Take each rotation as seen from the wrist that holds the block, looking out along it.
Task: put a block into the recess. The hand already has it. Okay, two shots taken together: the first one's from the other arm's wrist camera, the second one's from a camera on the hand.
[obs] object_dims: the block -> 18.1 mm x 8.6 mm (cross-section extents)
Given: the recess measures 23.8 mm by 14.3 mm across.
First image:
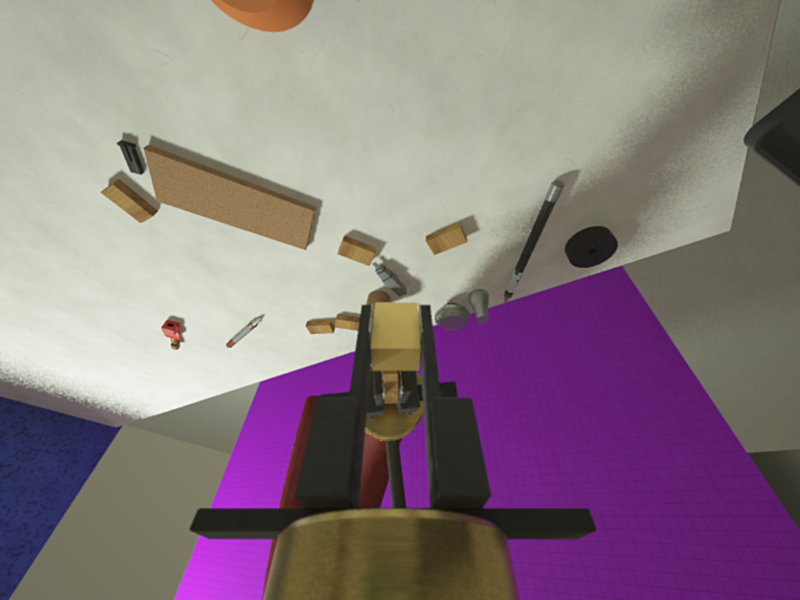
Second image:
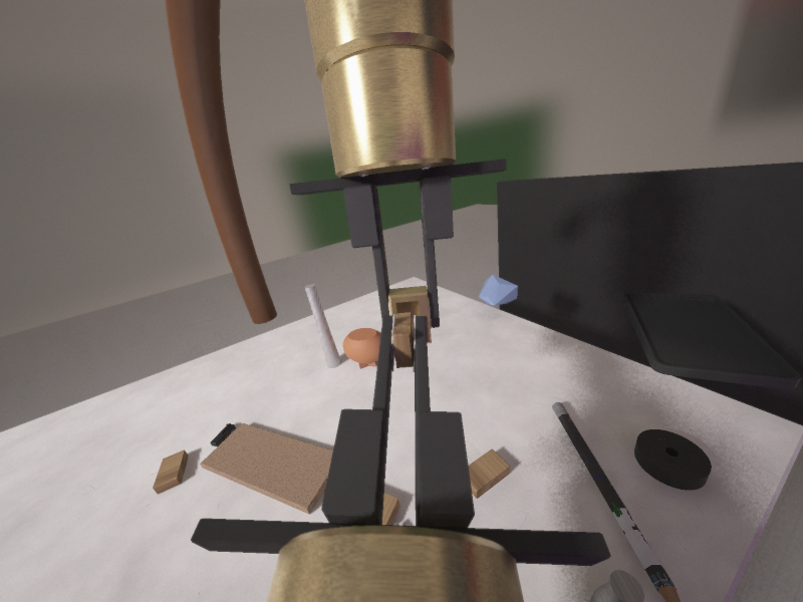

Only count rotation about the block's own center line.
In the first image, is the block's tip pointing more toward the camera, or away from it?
Toward
